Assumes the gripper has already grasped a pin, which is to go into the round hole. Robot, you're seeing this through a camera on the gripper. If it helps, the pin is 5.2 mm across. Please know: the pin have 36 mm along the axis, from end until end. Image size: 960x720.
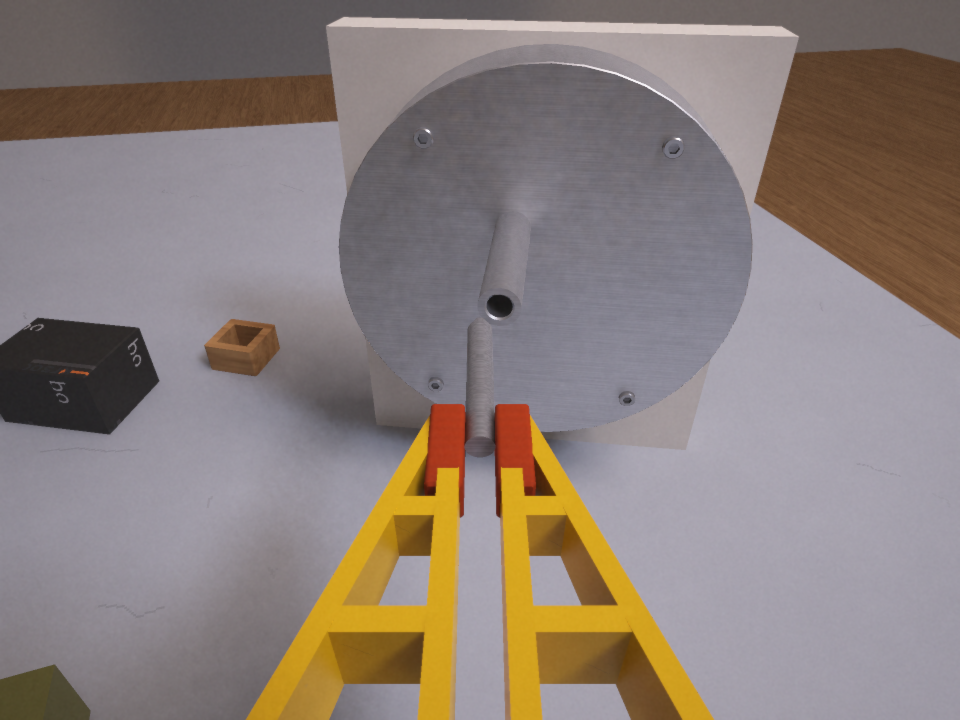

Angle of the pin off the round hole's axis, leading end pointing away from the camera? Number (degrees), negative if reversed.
-2
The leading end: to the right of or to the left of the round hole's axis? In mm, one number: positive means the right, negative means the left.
-3.5
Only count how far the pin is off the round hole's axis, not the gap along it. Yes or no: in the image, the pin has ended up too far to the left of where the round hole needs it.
Yes
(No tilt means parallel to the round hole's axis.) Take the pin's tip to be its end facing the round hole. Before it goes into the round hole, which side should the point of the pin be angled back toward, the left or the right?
It should be angled back toward the right.
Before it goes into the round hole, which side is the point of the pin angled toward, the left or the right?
It's angled toward the left.
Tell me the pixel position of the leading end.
(480, 321)
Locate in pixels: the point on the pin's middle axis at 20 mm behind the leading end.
(480, 384)
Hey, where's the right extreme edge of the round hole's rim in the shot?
(512, 309)
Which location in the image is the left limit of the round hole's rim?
(486, 304)
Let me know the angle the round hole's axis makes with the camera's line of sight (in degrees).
32
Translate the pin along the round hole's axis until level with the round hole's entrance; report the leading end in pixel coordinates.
(483, 306)
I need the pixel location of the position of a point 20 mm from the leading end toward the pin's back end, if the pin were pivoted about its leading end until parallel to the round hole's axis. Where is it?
(467, 379)
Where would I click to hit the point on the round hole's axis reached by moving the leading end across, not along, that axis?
(496, 322)
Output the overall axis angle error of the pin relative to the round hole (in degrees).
7
